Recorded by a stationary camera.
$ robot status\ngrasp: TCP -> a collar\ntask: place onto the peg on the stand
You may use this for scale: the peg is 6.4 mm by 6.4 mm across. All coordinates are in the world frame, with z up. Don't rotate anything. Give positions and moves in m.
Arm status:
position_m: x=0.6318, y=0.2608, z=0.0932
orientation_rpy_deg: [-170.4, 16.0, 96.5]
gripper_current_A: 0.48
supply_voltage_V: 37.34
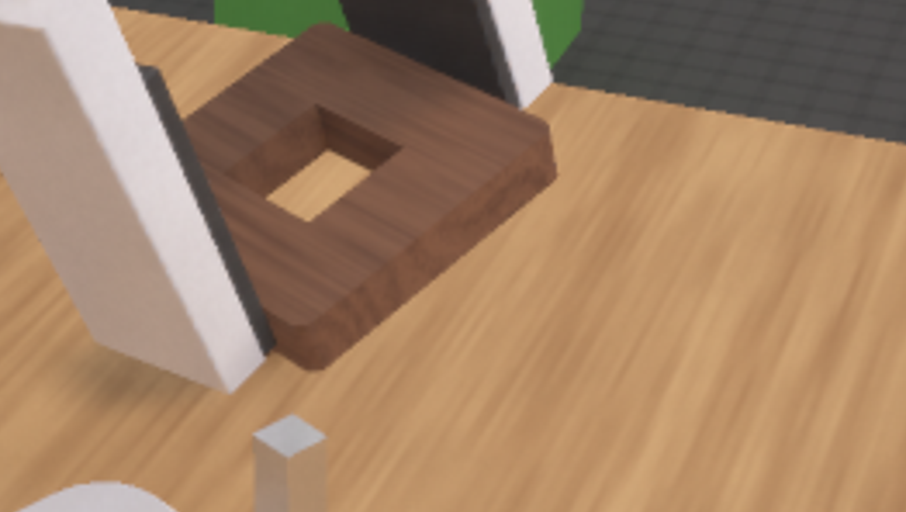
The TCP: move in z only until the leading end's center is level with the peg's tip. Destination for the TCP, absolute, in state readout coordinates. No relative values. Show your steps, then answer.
Now at x=0.6318, y=0.2608, z=0.0932
Move by x=0.0000, y=0.0000, z=-0.0262
x: 0.6318 + 0.0000 = 0.6318
y: 0.2608 + 0.0000 = 0.2608
z: 0.0932 - 0.0262 = 0.0670
So: x=0.6318, y=0.2608, z=0.0670

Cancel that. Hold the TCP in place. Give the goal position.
x=0.6318, y=0.2608, z=0.0932
